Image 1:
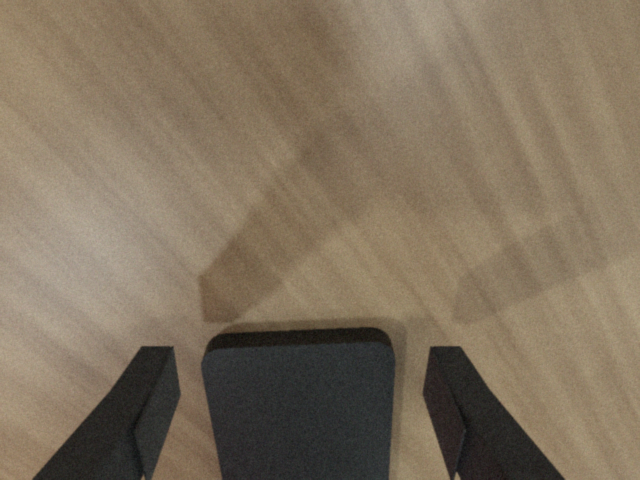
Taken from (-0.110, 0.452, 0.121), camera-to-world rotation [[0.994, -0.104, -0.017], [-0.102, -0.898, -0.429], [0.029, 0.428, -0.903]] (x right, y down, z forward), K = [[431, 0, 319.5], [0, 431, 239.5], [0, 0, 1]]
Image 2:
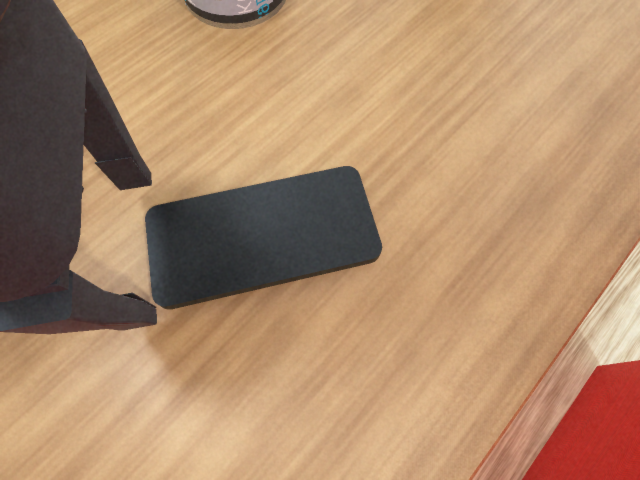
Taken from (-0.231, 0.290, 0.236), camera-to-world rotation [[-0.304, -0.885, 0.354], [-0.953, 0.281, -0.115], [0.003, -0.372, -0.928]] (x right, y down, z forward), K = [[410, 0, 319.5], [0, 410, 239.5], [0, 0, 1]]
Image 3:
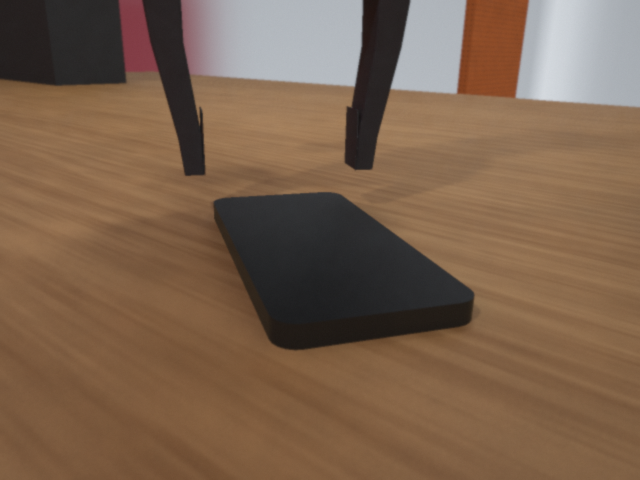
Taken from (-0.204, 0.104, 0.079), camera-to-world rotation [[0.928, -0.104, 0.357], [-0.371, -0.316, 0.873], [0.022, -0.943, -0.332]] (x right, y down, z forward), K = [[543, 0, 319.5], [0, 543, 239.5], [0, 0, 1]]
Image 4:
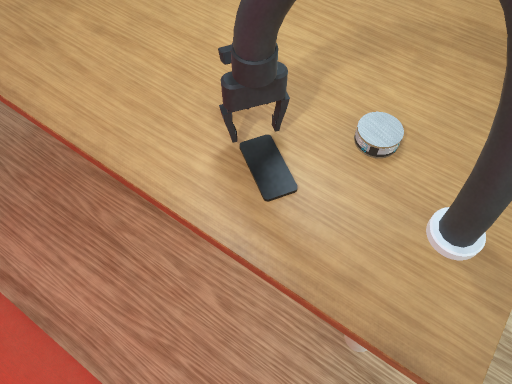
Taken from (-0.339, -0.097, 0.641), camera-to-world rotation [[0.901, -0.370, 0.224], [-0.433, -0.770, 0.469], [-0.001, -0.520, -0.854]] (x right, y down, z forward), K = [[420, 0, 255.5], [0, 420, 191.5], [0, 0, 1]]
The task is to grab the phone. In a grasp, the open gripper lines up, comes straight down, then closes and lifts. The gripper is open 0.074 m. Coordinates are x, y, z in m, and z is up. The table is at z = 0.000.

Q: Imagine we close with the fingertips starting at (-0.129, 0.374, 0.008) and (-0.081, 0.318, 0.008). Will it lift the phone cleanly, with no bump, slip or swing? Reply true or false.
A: false
